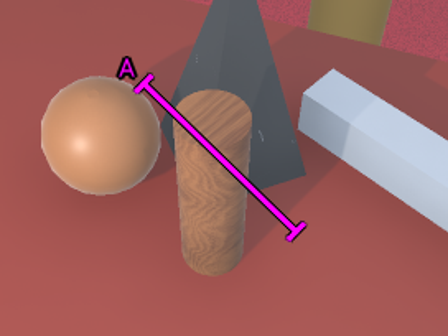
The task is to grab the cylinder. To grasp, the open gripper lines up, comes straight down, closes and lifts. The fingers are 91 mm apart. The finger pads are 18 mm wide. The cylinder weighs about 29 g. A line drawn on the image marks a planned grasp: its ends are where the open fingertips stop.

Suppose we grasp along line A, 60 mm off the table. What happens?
It's held firmly, and lifts cleanly.
